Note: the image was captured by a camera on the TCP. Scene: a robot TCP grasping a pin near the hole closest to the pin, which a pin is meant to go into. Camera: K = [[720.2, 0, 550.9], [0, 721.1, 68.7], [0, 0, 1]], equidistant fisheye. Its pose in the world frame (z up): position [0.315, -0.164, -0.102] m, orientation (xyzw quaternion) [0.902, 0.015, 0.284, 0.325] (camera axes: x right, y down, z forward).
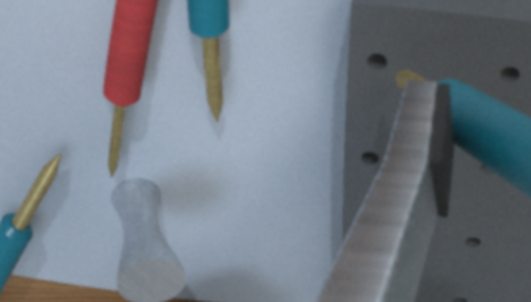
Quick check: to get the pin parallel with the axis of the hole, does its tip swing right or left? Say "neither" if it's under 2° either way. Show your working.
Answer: Tip at (396, 73)
50 mm back along its center line: (480, 125)
If it were straight, that would be at (386, 227)
The difference has a component of 82.2 px right
At about 5.1 px/mm, that's 82.2 / 5.1 = 16.1 mm
Its back end leans asin(16.1 / 50) = 19° that way, so its tip points left
Answer: right
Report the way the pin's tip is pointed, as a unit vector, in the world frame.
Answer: [0.04, -0.44, -0.90]
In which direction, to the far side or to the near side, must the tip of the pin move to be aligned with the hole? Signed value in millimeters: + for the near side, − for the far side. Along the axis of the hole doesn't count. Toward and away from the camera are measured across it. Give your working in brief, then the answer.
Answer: Tip at (396, 73), hole at (377, 61)
Gap along the axis ≈ 10.5 mm
Pushed straight in, it lands at (398, 49)
Its miss has a component of 14.5 px to the near side
Scale that way ≈ 3.03 px/mm
Offset = 14.5 / 3.03 = 4.8 mm
Answer: -4.8
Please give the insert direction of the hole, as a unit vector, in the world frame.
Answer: [0.41, 0.00, -0.91]
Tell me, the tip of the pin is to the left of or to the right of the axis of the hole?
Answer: right
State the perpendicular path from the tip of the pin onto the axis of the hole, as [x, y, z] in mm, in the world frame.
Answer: [-4.9, -4.7, -2.2]
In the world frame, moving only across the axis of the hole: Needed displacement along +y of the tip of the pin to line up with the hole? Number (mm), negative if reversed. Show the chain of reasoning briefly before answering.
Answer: Move right ≈ -5.3 mm, along [0.91, 0.00, 0.41]
Move to the far side ≈ 4.8 mm, along [0.00, -1.00, 0.00]
y: -5.3 × 0.0 + 4.8 × -1.0 = -4.8 mm
Answer: -4.8
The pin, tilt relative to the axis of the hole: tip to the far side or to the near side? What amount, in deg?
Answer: far side, 28°
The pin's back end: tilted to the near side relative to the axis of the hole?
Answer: yes
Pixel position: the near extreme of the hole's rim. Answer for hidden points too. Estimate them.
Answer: (377, 53)
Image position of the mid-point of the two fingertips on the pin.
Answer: (508, 121)
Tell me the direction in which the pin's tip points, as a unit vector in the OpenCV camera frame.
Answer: [-0.51, -0.19, 0.84]
